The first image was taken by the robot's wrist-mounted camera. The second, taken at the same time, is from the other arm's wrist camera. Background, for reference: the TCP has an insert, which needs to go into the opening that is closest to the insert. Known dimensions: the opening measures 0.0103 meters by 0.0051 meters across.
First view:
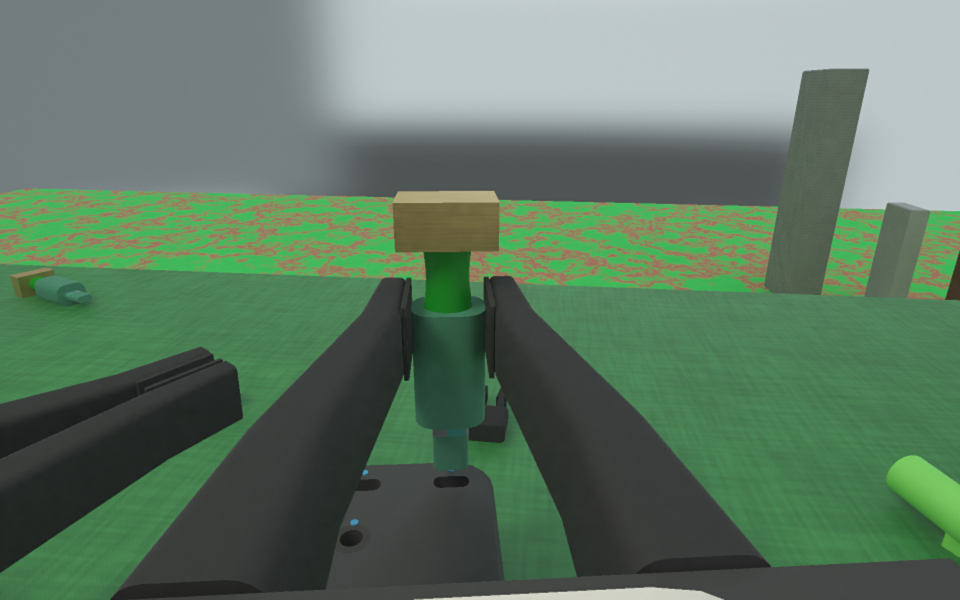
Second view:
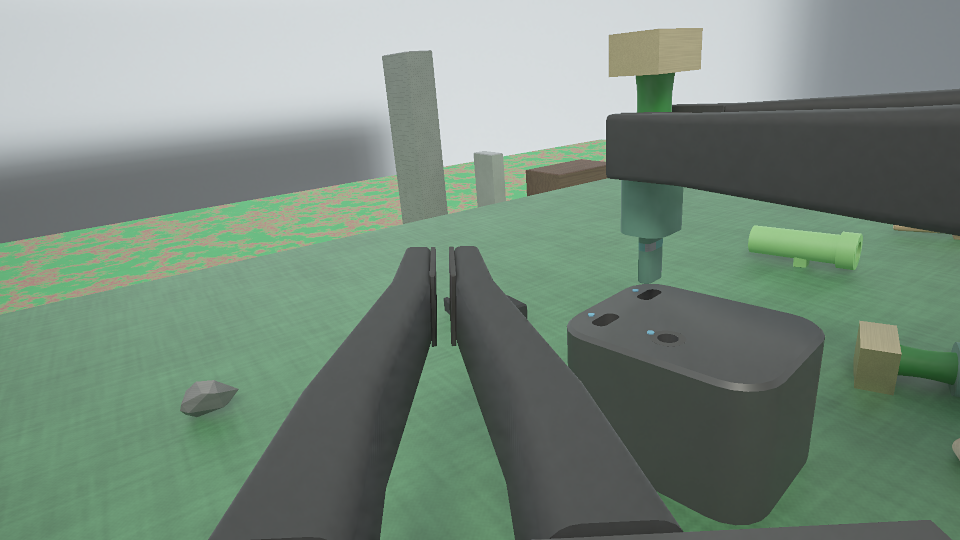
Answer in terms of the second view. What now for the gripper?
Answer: It's lined up and straight, so slide it straight in.
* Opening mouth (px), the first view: [451, 481]
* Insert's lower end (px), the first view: [451, 465]
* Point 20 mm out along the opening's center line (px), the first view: [450, 421]
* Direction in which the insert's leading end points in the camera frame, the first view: [-0.01, 0.94, 0.34]
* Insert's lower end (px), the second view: [649, 279]
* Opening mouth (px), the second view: [649, 294]
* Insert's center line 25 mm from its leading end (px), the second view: [651, 205]
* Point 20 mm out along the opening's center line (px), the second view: [650, 237]
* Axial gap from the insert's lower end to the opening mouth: 5.5 mm
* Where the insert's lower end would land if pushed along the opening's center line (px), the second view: [649, 294]
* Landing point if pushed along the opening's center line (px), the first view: [451, 481]
